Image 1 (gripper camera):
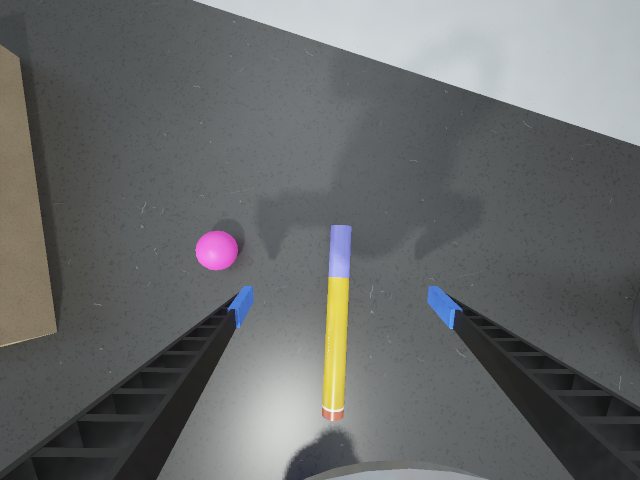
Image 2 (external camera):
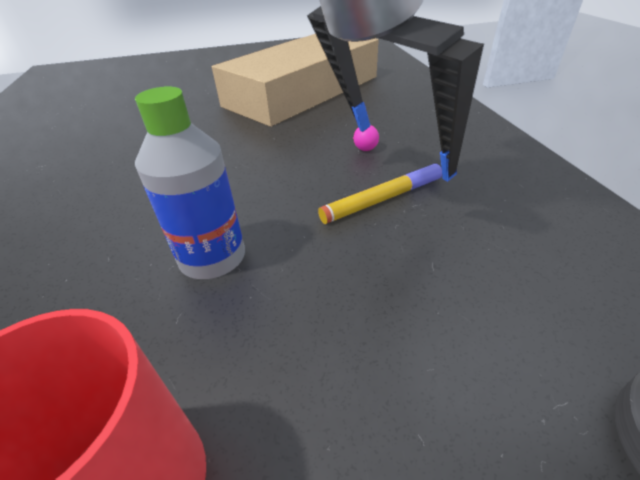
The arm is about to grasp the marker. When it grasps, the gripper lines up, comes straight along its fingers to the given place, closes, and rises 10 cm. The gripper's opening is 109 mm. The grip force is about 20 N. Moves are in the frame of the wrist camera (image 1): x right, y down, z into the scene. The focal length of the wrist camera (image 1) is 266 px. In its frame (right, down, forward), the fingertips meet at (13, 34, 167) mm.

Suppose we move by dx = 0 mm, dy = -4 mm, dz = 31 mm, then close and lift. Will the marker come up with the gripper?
No.

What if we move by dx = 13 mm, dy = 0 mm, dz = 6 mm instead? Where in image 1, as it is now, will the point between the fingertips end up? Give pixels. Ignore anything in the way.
(359, 292)

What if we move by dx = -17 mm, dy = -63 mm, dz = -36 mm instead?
(310, 181)

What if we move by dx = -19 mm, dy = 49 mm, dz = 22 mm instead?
(310, 357)

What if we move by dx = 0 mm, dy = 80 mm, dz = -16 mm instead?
(342, 440)
